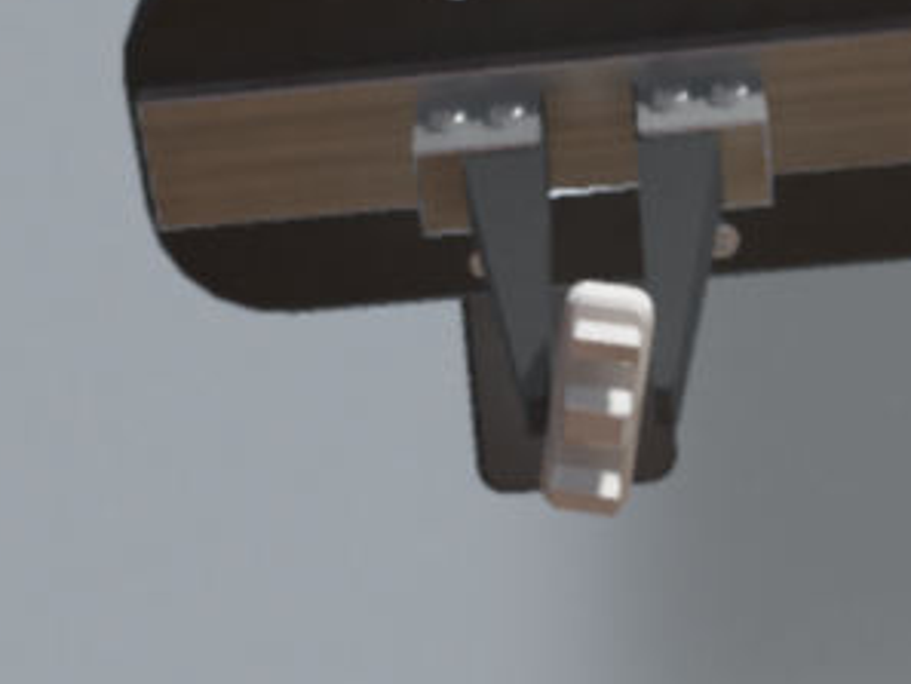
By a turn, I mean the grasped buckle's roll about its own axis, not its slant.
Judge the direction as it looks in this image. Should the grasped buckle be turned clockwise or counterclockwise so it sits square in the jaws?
counterclockwise
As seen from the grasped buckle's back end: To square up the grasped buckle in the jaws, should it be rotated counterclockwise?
no
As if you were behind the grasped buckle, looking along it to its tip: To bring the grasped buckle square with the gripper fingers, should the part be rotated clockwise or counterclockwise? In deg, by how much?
clockwise, 13°
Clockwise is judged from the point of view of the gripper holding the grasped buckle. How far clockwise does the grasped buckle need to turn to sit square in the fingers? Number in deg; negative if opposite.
13
